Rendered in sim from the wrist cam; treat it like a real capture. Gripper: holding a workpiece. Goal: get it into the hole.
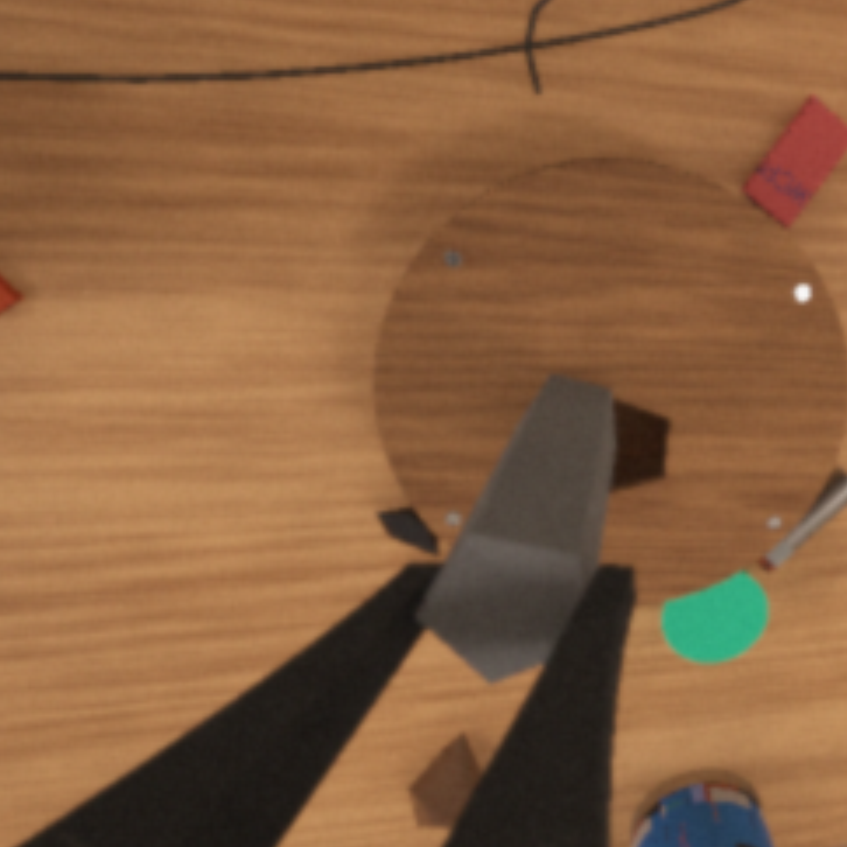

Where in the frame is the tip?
x=571, y=419
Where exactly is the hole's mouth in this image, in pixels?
x=622, y=447
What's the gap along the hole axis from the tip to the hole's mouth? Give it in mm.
Unclear at this size: roughly 0 to 28 mm. A closer look would help.
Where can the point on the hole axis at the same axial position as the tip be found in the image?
x=623, y=450
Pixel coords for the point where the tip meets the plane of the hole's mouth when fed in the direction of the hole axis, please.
x=571, y=416
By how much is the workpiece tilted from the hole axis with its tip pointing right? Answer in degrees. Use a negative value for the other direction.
5
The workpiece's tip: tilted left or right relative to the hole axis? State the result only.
right
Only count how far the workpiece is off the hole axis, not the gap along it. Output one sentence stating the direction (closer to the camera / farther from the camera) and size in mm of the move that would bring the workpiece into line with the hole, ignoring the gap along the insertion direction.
Move it 11 mm farther from the camera.
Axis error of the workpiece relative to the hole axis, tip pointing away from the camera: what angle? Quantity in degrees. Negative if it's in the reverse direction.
3
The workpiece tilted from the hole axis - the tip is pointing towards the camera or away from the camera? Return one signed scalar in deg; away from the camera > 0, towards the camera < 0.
3
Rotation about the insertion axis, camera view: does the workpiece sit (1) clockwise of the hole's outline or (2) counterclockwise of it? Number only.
2
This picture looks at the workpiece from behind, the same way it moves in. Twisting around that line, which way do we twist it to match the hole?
Clockwise.
